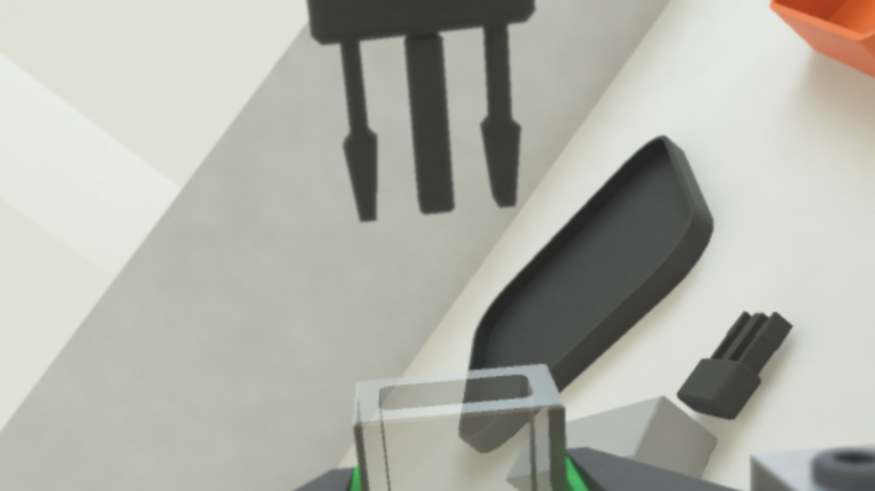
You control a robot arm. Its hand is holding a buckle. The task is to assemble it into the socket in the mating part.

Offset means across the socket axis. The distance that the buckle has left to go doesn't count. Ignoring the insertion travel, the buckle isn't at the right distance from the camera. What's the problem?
It's too close to the camera.
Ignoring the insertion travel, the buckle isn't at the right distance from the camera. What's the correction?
Move it farther from the camera.
